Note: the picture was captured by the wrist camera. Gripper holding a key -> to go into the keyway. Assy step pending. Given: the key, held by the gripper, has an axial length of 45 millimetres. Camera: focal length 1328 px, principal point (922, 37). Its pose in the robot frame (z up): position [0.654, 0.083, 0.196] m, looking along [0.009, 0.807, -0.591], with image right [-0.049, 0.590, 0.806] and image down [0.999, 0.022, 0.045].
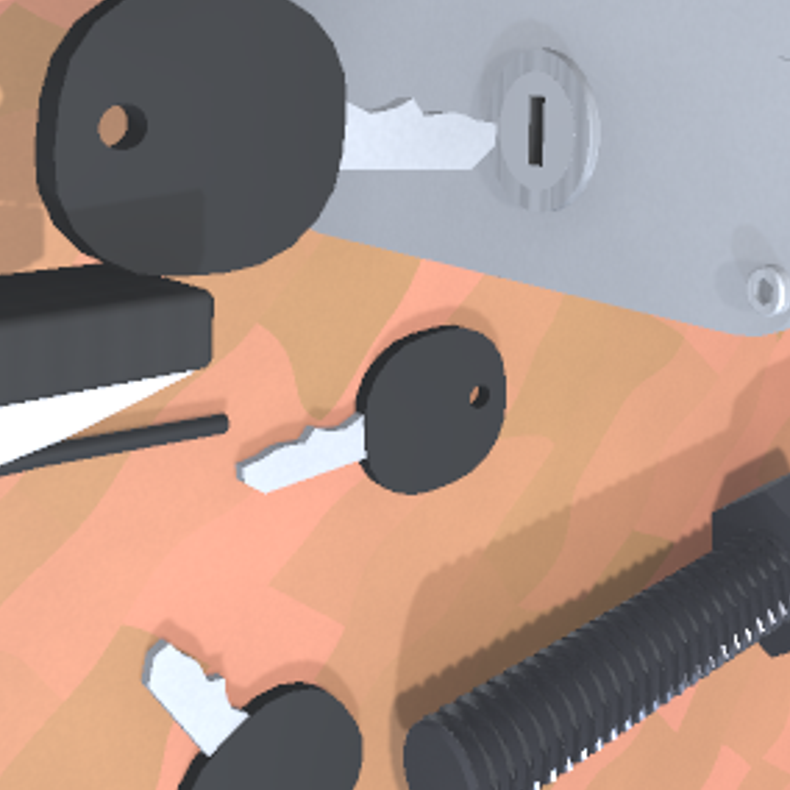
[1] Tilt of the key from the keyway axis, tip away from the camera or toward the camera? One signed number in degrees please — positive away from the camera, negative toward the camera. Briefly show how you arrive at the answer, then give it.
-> Tip at (488, 133)
30 mm back along its center line: (226, 128)
If it were straight, that would be at (213, 150)
The difference has a component of 12.4 px toward the camera
At about 5.33 px/mm, that's 12.4 / 5.33 = 2.3 mm
Its tail end leans asin(2.3 / 30) = 4° that way, so its tip points away from the camera
Answer: +4
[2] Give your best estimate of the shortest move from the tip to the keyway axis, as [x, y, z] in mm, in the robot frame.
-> [0.0, 0.0, 0.0]
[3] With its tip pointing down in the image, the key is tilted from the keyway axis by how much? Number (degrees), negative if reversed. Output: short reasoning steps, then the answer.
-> Tip at (488, 133)
30 mm back along its center line: (226, 128)
If it were straight, that would be at (213, 150)
The difference has a component of 21.3 px up in the image
At about 10.8 px/mm, that's 21.3 / 10.8 = 2.0 mm
Its tail end leans asin(2.0 / 30) = 4° that way, so its tip points down in the image
Answer: +4
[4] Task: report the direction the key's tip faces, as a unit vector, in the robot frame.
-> [0.06, 1.00, -0.07]
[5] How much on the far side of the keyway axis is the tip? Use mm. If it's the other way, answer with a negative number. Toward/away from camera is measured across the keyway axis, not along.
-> 0.0
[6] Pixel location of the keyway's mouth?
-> (536, 130)
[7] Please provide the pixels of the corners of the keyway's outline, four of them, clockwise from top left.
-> (530, 95), (545, 96), (542, 166), (527, 164)
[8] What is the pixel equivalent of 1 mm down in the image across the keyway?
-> 8.7
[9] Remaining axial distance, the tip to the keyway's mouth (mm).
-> 6.4 mm
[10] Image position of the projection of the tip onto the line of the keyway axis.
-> (488, 133)
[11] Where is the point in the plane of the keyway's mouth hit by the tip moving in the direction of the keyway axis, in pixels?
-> (536, 130)
